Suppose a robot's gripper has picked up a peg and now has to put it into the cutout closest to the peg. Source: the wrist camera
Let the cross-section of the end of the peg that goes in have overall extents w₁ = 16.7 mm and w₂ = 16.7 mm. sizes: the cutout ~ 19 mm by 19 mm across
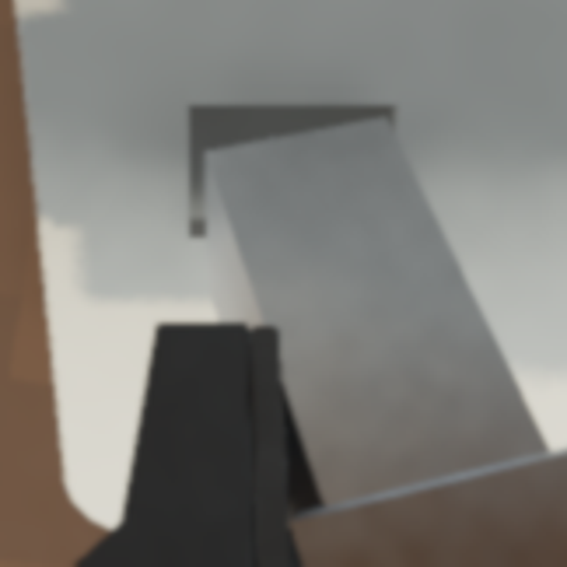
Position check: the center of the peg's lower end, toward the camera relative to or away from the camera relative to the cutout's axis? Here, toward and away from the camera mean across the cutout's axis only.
toward
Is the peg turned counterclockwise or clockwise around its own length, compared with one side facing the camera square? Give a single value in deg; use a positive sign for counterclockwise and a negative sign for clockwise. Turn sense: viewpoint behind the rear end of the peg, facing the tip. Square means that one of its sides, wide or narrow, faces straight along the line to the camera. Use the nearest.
-16
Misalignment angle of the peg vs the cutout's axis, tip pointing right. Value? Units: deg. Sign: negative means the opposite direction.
-14
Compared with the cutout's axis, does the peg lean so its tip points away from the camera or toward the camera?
away
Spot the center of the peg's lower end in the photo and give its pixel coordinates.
[293, 197]
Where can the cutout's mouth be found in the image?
[290, 174]
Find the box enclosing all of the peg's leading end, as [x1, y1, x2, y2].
[204, 114, 385, 278]
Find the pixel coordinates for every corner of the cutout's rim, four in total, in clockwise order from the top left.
[187, 105], [398, 104], [384, 237], [189, 238]
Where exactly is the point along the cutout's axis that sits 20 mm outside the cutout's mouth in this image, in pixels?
[302, 370]
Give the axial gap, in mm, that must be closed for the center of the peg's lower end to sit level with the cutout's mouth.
3.9 mm
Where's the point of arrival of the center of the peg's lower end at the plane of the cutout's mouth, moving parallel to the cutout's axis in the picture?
[291, 163]
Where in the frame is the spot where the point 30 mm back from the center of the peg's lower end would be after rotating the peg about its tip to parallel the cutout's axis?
[315, 530]
